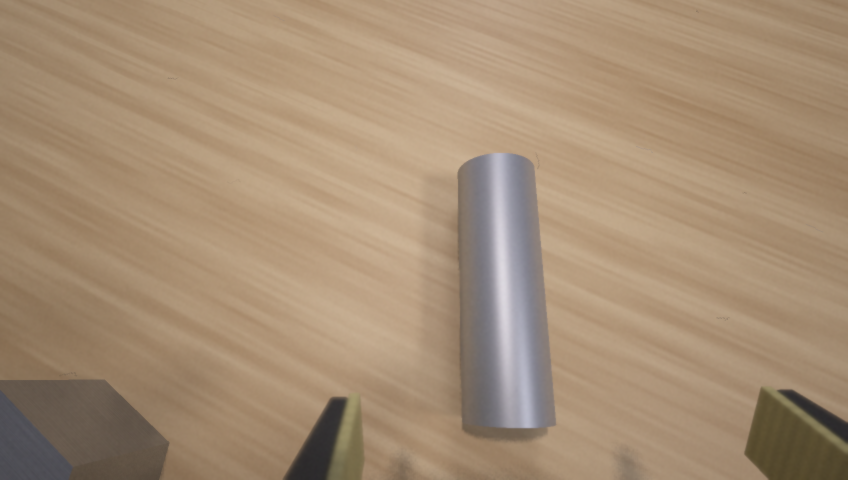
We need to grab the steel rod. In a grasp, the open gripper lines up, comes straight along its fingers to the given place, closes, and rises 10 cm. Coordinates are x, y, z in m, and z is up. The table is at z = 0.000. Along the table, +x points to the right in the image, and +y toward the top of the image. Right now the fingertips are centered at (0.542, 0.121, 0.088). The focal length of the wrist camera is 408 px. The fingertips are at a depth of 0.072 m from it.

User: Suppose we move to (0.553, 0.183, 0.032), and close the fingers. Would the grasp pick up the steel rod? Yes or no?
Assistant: No

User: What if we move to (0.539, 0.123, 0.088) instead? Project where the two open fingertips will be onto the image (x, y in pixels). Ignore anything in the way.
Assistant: (342, 419) and (728, 413)

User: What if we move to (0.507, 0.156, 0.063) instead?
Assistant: (249, 270) and (511, 266)

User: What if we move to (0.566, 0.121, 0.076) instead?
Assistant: (485, 420) and (822, 414)

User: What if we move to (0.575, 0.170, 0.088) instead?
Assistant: (524, 178) and (843, 173)

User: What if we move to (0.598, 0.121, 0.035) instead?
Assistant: (575, 407) and (806, 403)

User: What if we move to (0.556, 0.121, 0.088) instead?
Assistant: (440, 426) and (828, 420)

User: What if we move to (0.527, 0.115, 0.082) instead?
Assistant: (283, 460) and (655, 454)

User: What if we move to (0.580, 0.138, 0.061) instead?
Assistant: (530, 342) and (802, 337)
